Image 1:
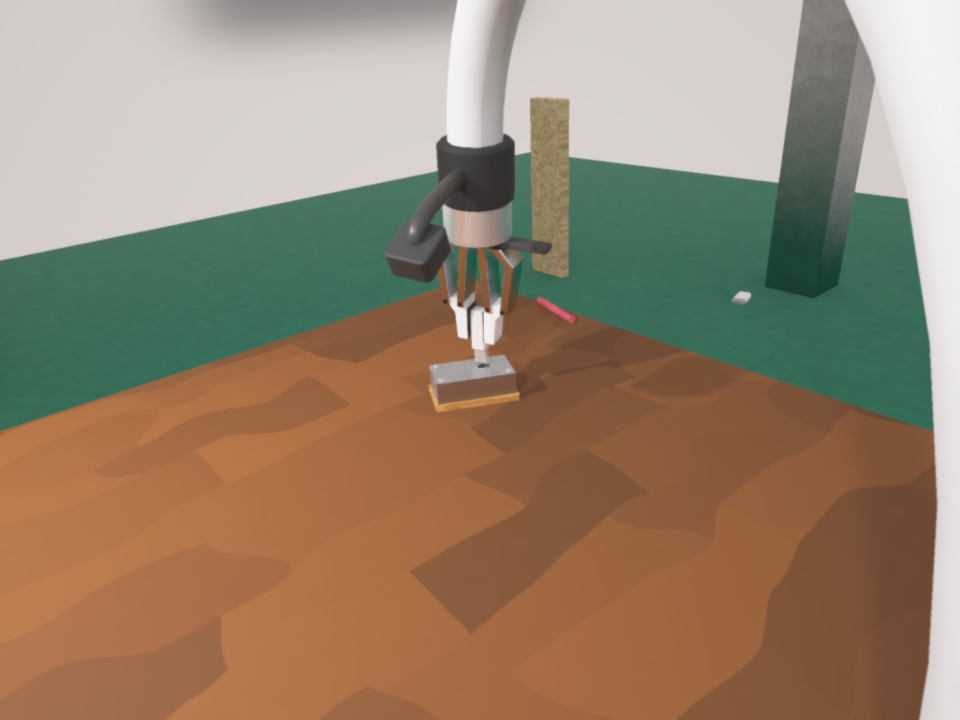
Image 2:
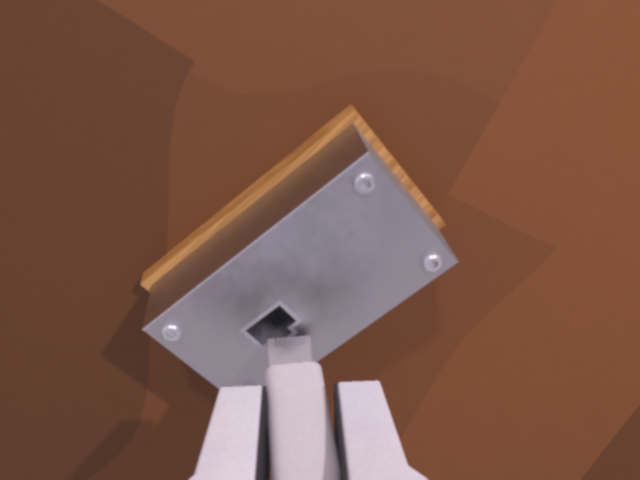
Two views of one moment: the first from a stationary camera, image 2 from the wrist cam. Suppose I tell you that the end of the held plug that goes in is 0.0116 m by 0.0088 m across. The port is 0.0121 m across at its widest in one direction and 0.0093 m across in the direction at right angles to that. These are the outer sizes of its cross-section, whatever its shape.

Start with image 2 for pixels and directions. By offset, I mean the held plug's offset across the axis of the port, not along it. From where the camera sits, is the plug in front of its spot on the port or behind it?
behind

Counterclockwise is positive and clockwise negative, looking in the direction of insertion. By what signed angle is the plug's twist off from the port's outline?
-38°

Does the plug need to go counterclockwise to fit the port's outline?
Yes

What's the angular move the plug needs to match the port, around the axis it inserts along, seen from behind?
38 degrees counterclockwise

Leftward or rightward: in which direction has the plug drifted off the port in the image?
Rightward

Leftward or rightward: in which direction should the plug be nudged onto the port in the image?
Leftward

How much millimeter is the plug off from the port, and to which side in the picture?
4.3 mm to the right
